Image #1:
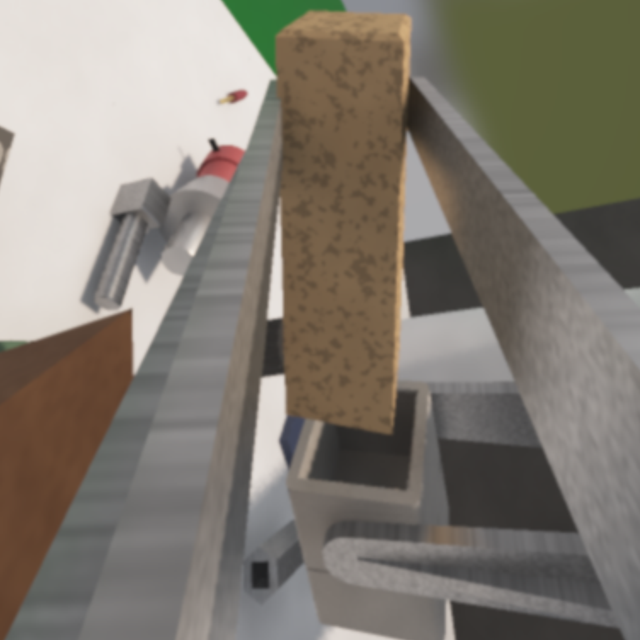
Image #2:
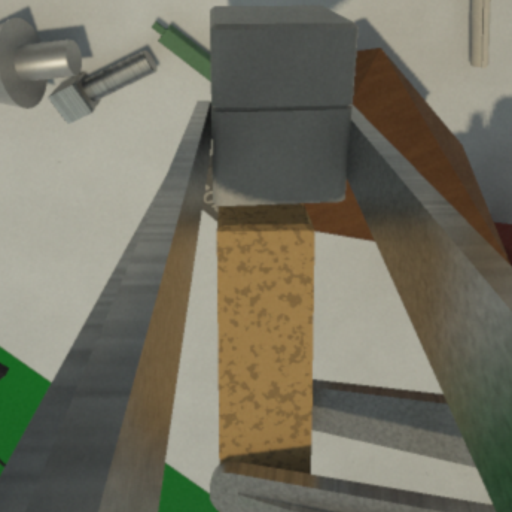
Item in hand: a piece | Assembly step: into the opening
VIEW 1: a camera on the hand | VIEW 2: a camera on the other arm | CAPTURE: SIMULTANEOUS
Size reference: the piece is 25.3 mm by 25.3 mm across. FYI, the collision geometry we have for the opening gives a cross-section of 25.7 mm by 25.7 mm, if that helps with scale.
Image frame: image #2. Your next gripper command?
Tilt the piece's rear end 10 degrees further from the camera, pivoting on its leading end. Twist it 3 degrees clockwise, as seen from its rear end. Shift the piece 2.3 mm to the right and 2.1 mm nearer to the camera. Then push it straight in.
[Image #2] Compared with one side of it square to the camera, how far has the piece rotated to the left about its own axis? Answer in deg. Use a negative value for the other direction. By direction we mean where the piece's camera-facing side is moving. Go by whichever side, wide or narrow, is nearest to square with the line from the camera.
-4
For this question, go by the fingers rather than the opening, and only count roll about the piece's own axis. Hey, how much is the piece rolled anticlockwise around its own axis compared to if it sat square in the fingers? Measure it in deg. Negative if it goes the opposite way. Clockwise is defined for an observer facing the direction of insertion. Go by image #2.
-14
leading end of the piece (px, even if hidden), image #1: (346, 382)
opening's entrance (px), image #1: (362, 430)
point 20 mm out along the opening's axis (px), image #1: (349, 364)
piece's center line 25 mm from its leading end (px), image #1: (347, 299)
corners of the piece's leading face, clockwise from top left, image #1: (313, 341), (395, 354), (387, 433), (291, 415)
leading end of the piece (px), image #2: (262, 207)
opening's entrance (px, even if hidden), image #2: (271, 171)
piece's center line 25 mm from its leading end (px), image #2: (262, 290)
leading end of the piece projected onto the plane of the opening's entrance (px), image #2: (263, 167)
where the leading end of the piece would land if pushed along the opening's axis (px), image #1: (354, 422)
